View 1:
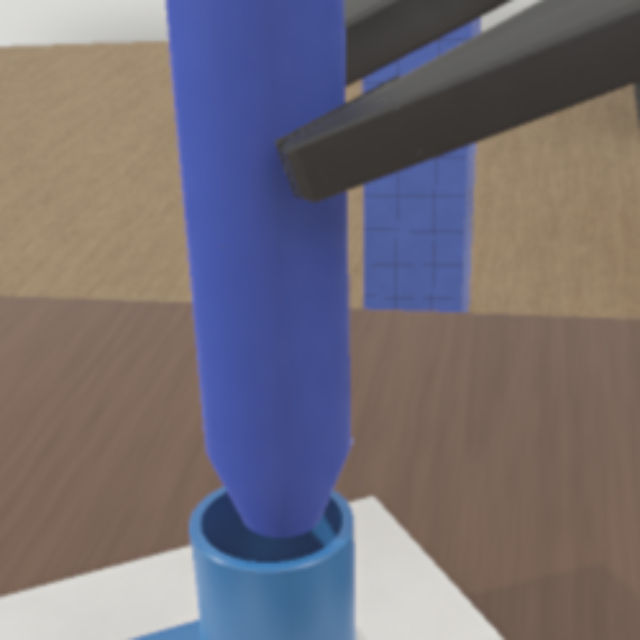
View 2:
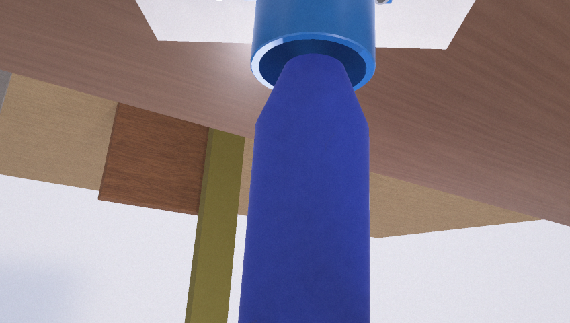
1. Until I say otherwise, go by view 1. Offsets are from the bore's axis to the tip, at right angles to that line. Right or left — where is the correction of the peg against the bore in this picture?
Left
